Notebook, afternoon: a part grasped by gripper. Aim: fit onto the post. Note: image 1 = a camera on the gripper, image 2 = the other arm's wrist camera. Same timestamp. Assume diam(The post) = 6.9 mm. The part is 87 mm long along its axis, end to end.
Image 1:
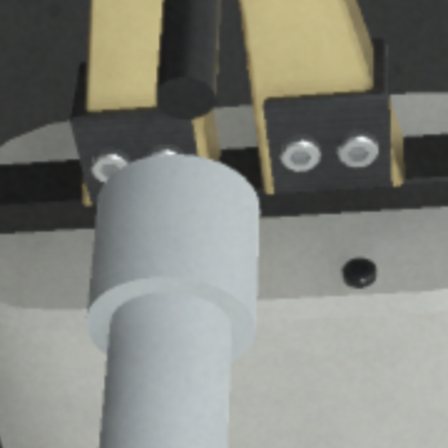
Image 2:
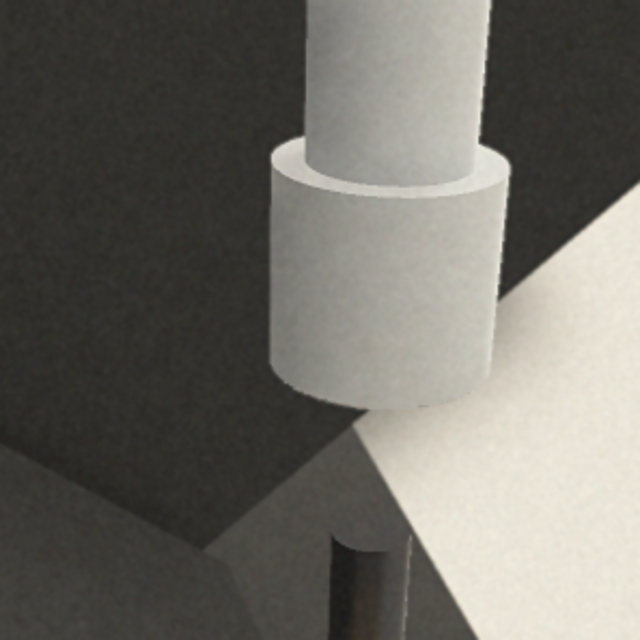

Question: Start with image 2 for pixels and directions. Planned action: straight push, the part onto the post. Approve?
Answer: Yes. It's lined up and straight, so push it straight on.
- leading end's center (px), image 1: [178, 206]
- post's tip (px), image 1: [185, 98]
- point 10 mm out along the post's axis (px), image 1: [181, 166]
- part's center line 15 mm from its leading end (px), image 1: [171, 319]
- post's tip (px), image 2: [371, 531]
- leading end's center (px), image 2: [379, 363]
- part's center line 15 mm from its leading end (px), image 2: [389, 175]
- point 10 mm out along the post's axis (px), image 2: [376, 426]
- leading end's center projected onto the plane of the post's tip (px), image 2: [371, 531]
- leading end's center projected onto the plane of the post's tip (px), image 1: [185, 98]
